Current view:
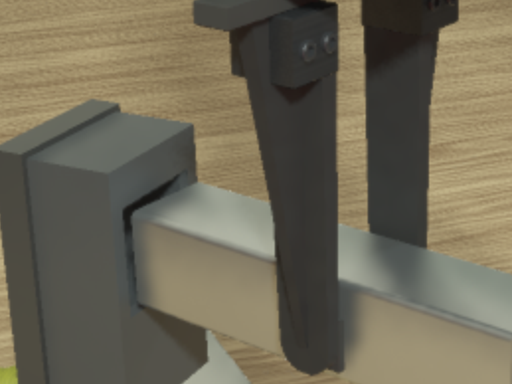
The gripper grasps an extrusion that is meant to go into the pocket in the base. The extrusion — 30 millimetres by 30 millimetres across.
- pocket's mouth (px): x=159, y=241
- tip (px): x=170, y=242
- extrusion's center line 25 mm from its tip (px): x=233, y=263
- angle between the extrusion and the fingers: 90°
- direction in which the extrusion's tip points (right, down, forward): [-0.78, -0.21, 0.60]
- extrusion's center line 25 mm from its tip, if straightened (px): x=243, y=257
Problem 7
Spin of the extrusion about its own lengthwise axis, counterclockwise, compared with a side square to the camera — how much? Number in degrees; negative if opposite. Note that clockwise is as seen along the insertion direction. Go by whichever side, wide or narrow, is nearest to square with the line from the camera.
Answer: 32
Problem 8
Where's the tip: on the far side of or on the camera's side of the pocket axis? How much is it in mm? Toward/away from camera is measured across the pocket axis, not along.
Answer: 2 mm to the camera's side
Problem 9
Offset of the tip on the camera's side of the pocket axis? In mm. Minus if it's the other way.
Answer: 2
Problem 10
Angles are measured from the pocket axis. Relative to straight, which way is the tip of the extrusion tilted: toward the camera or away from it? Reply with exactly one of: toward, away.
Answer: away
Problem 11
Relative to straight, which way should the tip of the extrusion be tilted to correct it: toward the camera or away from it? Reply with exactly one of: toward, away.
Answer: toward
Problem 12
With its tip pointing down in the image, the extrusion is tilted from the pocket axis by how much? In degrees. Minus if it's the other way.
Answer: -5
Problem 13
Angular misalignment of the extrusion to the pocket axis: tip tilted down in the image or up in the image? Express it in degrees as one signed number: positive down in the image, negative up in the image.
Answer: -5
